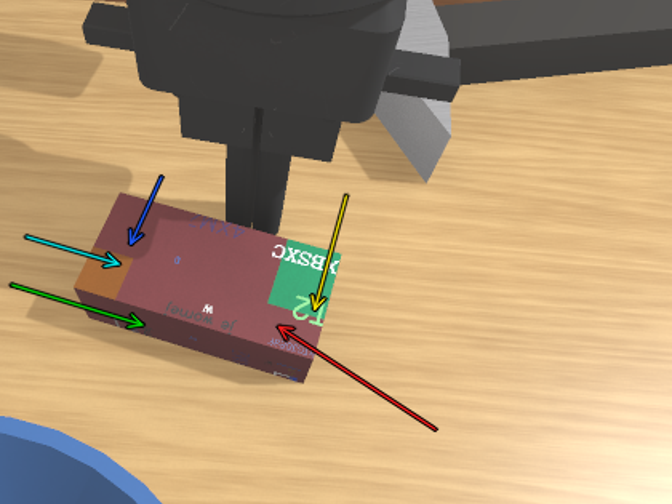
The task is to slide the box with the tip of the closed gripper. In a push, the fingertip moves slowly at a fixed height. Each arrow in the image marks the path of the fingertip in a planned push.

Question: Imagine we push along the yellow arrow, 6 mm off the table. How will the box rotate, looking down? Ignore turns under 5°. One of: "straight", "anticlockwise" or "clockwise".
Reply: clockwise

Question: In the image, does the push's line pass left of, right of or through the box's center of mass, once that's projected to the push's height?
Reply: Right of it

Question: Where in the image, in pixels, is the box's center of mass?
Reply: (210, 287)

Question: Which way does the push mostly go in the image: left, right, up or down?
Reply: down

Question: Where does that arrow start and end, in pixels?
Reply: From (346, 195) to (314, 309)
